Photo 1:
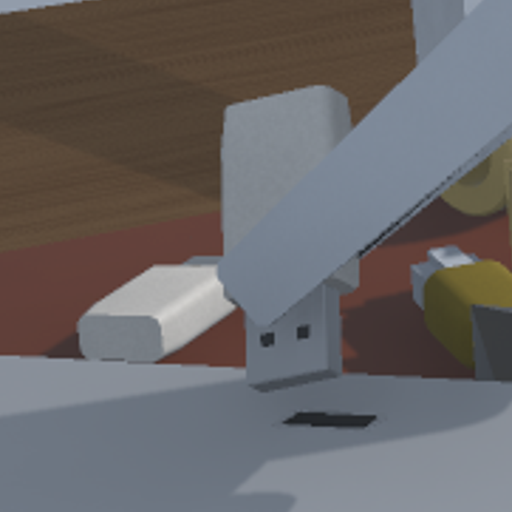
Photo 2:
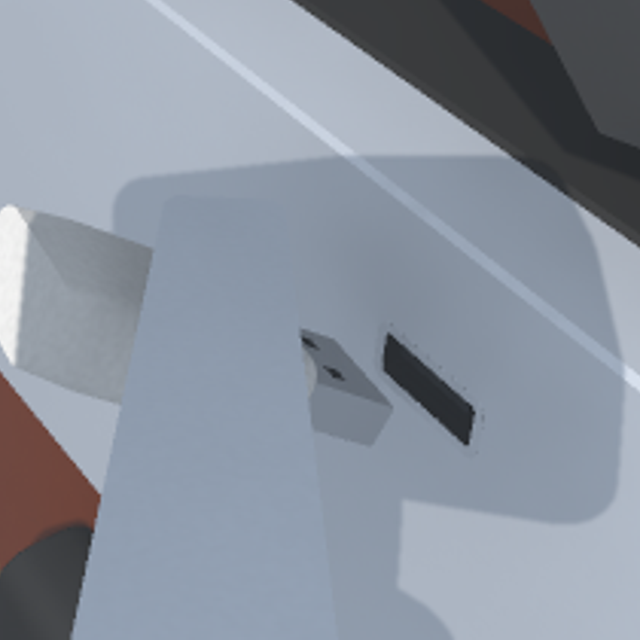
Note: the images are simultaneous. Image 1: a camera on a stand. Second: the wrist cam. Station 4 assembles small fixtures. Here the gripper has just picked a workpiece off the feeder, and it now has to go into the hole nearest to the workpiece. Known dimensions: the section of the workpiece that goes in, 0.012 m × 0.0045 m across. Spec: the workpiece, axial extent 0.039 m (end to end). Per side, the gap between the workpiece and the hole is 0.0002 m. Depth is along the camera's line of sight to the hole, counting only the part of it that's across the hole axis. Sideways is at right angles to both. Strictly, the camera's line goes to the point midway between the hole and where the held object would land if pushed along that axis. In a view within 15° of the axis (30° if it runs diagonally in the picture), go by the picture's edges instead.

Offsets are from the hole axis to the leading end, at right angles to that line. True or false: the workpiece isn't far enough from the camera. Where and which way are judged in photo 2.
False
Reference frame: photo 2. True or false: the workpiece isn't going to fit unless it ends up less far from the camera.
True
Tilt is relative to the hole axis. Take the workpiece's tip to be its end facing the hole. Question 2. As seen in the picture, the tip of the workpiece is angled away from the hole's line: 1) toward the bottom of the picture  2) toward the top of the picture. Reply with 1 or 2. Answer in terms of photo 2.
1
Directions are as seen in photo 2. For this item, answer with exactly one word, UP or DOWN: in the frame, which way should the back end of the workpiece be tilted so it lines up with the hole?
DOWN
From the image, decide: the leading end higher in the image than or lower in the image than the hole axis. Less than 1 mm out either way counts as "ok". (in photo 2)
Higher
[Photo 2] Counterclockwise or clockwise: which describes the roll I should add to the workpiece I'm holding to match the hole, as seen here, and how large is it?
Clockwise, 4°.
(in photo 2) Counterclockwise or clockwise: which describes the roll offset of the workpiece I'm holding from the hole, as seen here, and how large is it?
Counterclockwise, 4°.
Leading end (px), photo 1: (294, 381)
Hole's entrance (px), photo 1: (330, 420)
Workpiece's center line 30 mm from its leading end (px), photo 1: (288, 168)
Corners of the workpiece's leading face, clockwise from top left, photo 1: (245, 386), (327, 369), (343, 376), (262, 393)
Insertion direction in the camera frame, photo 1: [0.06, 0.98, 0.18]
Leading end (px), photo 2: (353, 392)
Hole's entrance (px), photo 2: (426, 388)
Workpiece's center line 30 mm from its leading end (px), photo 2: (103, 311)
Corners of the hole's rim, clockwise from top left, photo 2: (387, 330), (476, 409), (468, 448), (381, 369)
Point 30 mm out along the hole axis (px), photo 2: (169, 520)
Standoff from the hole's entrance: 5.6 mm
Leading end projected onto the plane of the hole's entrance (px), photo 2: (396, 370)
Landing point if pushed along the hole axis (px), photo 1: (298, 421)
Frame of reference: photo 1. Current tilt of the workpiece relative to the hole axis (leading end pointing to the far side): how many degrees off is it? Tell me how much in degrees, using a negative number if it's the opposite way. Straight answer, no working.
-35
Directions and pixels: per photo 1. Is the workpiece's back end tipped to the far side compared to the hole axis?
Yes
